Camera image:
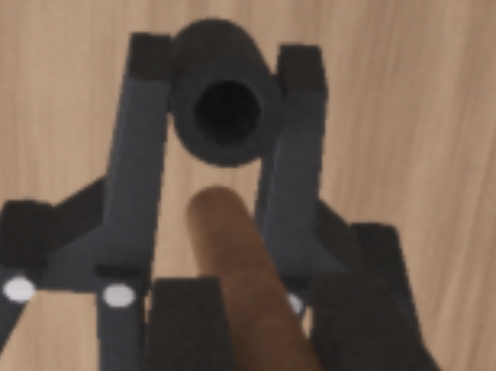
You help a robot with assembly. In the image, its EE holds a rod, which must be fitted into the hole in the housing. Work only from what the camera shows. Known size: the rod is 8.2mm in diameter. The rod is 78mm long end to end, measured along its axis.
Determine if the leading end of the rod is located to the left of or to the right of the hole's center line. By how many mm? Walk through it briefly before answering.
Tip at (216, 216), hole at (228, 112)
Gap along the axis ≈ 16.6 mm
Pushed straight in, it lands at (207, 182)
Its miss has a component of 20.6 px to the left
Scale that way ≈ 7.16 px/mm
Offset = 20.6 / 7.16 = 2.9 mm
Answer: 2.9 mm left
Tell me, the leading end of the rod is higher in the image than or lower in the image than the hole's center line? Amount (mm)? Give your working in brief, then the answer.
Tip at (216, 216), hole at (228, 112)
Gap along the axis ≈ 16.6 mm
Pushed straight in, it lands at (207, 182)
Its miss has a component of 69.1 px toward the bottom of the picture
Scale that way ≈ 6.96 px/mm
Offset = 69.1 / 6.96 = 9.9 mm
Answer: 9.9 mm lower
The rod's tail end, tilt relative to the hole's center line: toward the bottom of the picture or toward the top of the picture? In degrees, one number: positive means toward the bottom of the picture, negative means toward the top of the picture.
-4
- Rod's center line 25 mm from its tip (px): (234, 267)
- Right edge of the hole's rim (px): (260, 112)
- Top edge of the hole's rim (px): (229, 81)
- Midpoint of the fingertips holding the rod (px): (265, 339)
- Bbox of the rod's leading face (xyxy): [184, 185, 247, 247]
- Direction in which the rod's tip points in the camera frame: [-0.06, -0.17, 0.98]
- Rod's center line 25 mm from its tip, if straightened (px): (232, 282)
